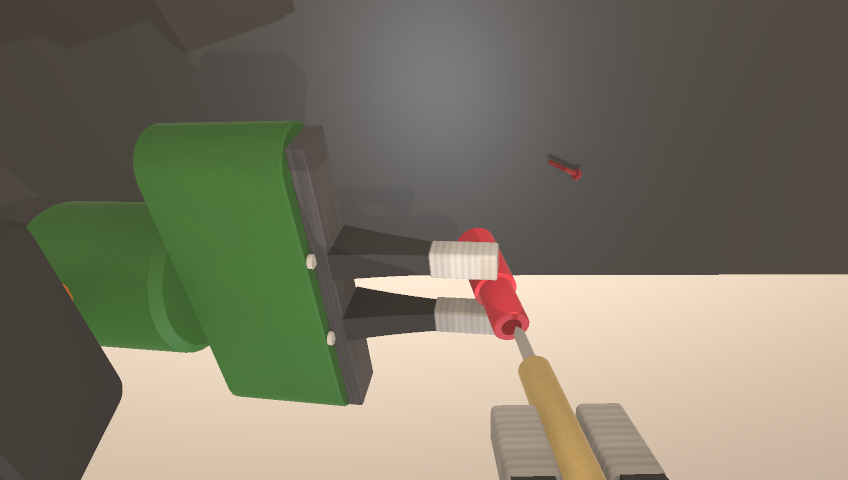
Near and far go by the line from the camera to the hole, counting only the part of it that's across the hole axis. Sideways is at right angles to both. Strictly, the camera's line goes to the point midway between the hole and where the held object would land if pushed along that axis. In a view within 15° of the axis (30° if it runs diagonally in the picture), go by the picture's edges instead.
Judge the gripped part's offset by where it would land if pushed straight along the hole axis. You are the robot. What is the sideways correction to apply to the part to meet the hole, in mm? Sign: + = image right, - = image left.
-1.3 mm

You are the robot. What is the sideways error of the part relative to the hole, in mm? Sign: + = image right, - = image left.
+1.3 mm

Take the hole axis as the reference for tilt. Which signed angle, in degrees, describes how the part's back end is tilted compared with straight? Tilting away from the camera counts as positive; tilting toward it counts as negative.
-20°
